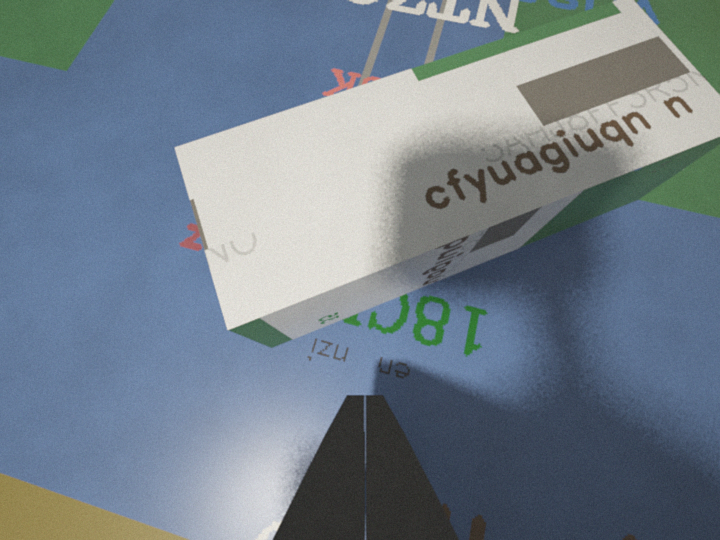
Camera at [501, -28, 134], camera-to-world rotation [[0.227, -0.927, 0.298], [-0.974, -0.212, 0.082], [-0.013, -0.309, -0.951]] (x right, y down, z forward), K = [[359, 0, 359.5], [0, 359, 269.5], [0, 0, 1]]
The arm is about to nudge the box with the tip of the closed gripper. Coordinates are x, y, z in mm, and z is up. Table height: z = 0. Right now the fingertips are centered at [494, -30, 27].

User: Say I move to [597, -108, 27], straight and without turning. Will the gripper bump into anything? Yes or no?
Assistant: Yes

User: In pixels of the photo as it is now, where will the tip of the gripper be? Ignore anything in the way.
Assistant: [650, 156]

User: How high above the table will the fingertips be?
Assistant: 27 mm
